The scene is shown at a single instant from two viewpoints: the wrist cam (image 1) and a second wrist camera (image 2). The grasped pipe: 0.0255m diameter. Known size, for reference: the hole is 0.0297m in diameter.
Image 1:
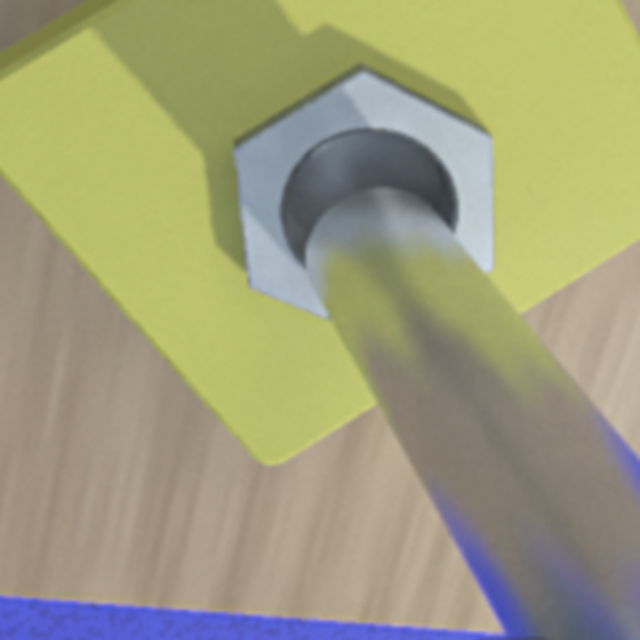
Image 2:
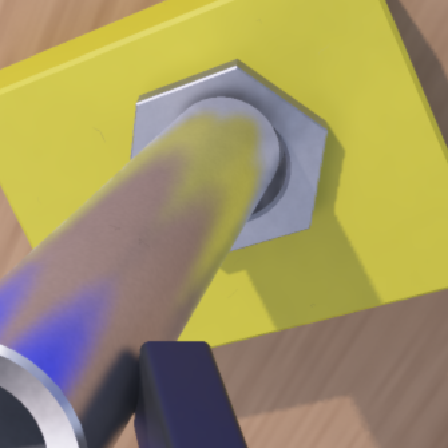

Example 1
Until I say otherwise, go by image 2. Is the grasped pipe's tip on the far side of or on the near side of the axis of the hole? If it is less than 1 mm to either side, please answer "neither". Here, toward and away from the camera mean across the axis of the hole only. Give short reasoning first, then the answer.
Image 2: tip at [223, 149], hole at [222, 166]
Image 1: tip at [377, 254], hole at [371, 212]
Let g be the gap along the axis, d the offset away from image 2's camera, and s the offset to the right in image 2
s ≈ -0.2 mm
In image 2 it looks -3.9 mm out along the axis: 0.4 g + 0.92 d = -3.9
In image 1 it looks 7.4 mm out along the axis: 0.35 g - 0.92 d - 0.19 s = 7.4
Solving: g = 4.6 mm, d = -6.2 mm
Answer: near side

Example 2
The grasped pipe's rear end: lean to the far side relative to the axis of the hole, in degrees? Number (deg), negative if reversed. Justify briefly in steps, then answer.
Tip at [223, 149]
50 mm back along its center line: [165, 220]
If it were straight, that would be at [210, 250]
The difference has a component of 19.3 px to the near side
At about 4.72 px/mm, that's 19.3 / 4.72 = 4.1 mm
Its rear end leans asin(4.1 / 50) = 5° that way, so its tip points to the far side
Answer: -5

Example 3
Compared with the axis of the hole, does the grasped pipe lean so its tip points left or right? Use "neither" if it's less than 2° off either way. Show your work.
Tip at [223, 149]
50 mm back along its center line: [165, 220]
If it were straight, that would be at [210, 250]
The difference has a component of 48.5 px left
At about 5.46 px/mm, that's 48.5 / 5.46 = 8.9 mm
Its rear end leans asin(8.9 / 50) = 10° that way, so its tip points right
Answer: right

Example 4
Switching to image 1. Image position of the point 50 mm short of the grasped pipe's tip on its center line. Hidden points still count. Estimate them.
[476, 398]

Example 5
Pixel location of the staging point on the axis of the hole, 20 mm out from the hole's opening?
[383, 253]

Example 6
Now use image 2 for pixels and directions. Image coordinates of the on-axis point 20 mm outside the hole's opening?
[217, 201]

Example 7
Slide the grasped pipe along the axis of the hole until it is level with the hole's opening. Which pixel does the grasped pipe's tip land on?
[224, 142]

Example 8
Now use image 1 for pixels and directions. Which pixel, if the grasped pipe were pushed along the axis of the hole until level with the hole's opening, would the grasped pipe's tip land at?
[374, 245]
